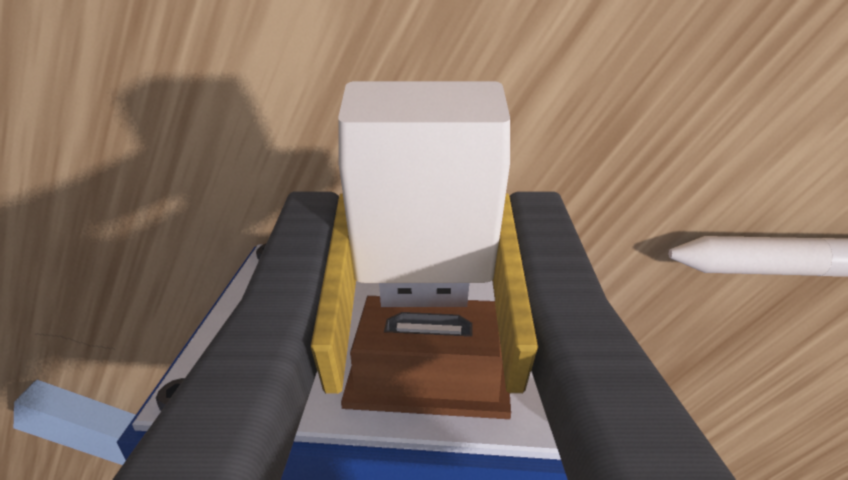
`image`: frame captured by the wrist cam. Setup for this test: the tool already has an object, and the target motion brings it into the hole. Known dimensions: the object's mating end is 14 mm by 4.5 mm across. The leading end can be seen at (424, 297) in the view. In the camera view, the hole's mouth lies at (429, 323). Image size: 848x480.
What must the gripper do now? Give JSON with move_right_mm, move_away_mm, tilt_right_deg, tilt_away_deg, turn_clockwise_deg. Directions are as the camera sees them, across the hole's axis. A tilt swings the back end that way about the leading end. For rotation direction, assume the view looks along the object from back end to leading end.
{"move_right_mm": 0.8, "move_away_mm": 0.6, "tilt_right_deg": -1, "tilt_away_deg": 13, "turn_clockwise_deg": 5}
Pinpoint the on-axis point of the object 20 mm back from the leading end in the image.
(424, 205)
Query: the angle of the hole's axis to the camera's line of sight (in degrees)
49 deg
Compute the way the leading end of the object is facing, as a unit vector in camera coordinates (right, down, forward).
[0.00, 0.72, 0.70]
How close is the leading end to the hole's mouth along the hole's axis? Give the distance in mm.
6.3 mm
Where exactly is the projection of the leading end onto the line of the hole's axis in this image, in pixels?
(428, 294)
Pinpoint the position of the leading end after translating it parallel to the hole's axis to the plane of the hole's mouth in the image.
(424, 326)
